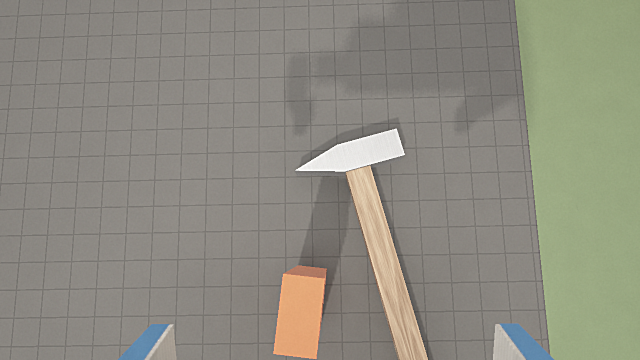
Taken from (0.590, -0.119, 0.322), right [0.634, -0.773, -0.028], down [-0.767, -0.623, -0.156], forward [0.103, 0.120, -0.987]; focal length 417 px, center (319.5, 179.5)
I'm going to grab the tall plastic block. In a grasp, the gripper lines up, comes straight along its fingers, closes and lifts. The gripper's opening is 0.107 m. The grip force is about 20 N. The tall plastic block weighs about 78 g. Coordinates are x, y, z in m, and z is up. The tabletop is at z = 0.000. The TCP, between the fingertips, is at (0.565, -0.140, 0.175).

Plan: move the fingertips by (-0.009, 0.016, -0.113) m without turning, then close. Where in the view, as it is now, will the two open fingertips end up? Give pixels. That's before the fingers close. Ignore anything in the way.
(214, 294) and (390, 293)

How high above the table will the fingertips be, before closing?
0.061 m

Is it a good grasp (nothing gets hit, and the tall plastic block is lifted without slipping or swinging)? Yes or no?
Yes

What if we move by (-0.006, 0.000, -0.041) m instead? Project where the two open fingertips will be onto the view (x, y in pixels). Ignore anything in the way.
(199, 331) and (447, 331)

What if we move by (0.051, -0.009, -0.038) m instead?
(299, 241) and (546, 240)

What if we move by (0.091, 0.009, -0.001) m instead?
(323, 125) and (620, 121)

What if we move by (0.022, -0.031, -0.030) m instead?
(294, 331) and (561, 331)

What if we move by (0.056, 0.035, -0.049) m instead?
(238, 175) and (463, 172)

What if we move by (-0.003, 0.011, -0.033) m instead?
(181, 312) and (437, 311)
